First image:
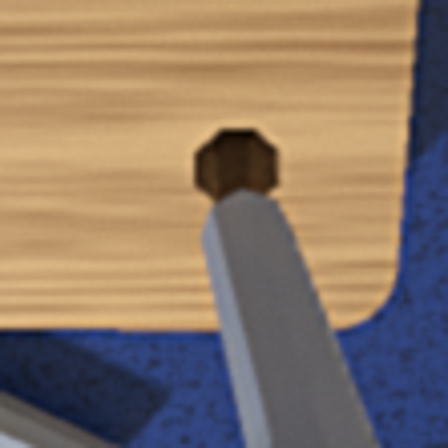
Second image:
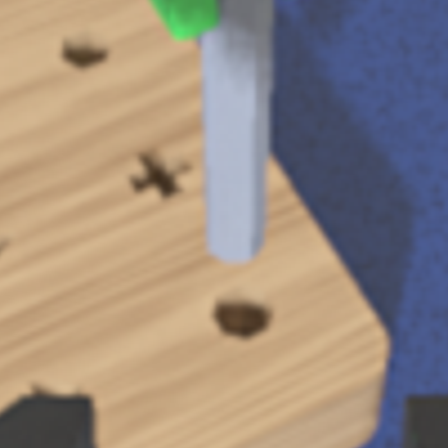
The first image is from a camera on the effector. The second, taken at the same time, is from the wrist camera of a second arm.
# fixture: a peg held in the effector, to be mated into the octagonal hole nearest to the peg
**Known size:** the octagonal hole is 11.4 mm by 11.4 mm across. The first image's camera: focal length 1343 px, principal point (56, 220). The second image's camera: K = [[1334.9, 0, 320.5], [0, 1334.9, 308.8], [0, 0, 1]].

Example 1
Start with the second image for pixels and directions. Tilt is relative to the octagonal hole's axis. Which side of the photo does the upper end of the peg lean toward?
The right.
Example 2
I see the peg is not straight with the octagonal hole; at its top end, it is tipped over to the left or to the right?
It is tipped to the right.
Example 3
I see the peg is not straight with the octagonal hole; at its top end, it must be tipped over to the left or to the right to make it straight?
It must be tipped to the left.
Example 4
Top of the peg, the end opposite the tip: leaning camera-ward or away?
Away
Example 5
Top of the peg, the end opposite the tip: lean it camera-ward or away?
Camera-ward
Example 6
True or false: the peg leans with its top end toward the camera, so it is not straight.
False
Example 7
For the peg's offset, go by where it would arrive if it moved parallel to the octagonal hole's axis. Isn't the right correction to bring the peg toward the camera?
Yes
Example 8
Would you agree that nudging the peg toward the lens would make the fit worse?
No
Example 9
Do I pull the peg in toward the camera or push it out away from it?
Pull it in toward the camera, 1 mm.
